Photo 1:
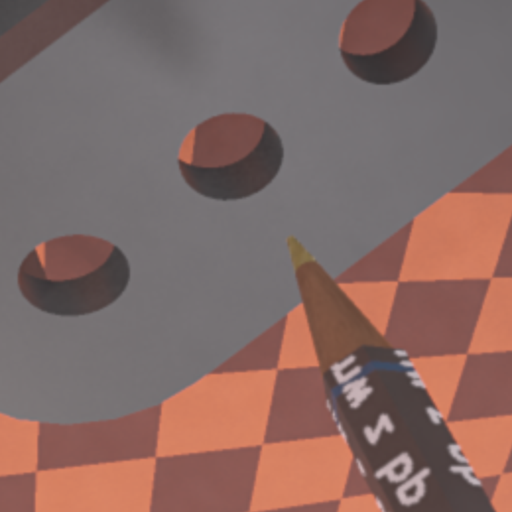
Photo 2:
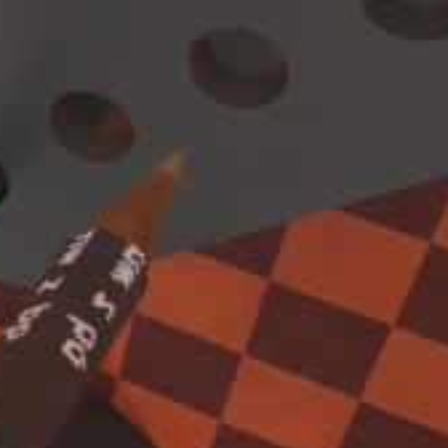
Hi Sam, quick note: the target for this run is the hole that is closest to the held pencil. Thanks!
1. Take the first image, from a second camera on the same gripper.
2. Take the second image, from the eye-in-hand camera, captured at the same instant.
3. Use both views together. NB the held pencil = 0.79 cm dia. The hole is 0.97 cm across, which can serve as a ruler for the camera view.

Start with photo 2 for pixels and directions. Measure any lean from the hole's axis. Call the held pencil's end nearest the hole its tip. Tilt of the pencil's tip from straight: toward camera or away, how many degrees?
Away, 3°
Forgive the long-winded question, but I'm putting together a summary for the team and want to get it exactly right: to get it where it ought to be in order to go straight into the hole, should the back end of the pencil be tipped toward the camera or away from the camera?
Away
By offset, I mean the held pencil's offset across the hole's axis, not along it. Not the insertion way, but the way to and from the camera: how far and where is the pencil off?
1.0 mm too far from the camera
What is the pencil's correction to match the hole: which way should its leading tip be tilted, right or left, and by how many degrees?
Left, 2 degrees
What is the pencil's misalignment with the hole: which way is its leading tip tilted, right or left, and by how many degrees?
Right, 2 degrees
